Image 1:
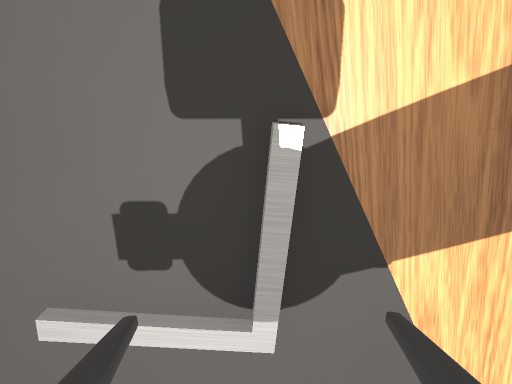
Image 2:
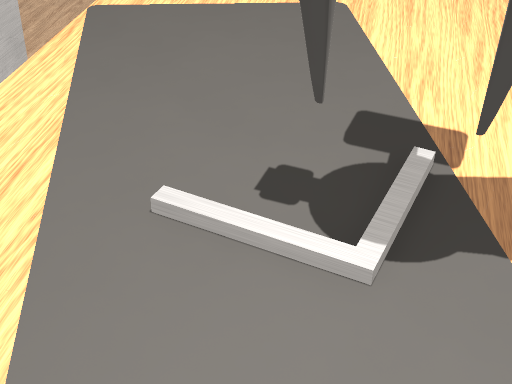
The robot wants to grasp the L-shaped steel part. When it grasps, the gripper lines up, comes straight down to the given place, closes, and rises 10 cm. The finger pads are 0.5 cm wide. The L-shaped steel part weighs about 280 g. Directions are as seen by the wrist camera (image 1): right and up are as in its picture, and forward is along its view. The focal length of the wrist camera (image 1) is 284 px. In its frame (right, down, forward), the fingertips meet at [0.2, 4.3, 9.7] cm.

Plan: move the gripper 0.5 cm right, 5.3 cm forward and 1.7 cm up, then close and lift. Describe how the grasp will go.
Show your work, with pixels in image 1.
Open fingertips: [189, 243] and [349, 241]
Their height above the table: 0.6 cm
Way in: clear.
The fingers overlap it by 0.4 cm from their tips.
Width at the pads: 1.3 cm
Once gripped, the pads press on it about 5° from head-on.
Weight: about 280 g
Center of mass: [211, 289], 4.6 cm horizontally from the middle of where it's gripped
The pads can hold that.
Answer: It's held firmly, and lifts cleanly.
